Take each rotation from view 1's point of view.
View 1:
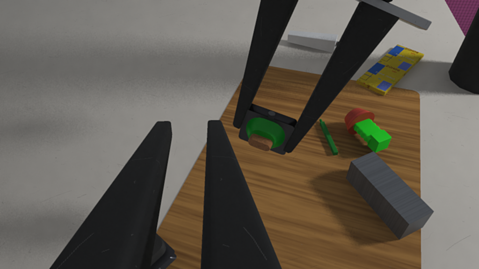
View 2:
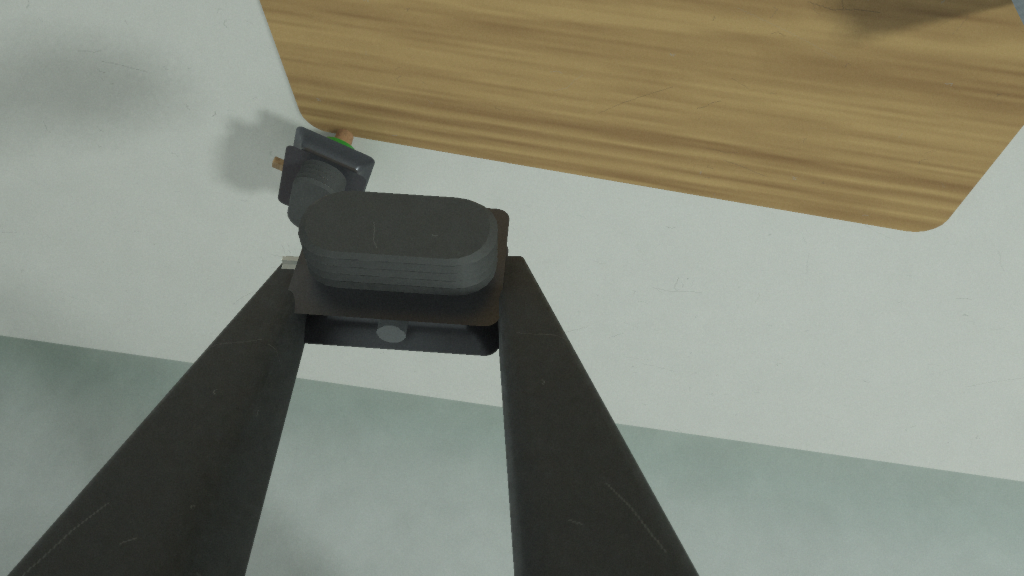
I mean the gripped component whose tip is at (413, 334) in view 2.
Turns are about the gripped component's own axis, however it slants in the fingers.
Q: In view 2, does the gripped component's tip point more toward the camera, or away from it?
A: away
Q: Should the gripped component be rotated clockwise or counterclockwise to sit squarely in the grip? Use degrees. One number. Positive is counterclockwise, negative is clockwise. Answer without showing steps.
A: -7
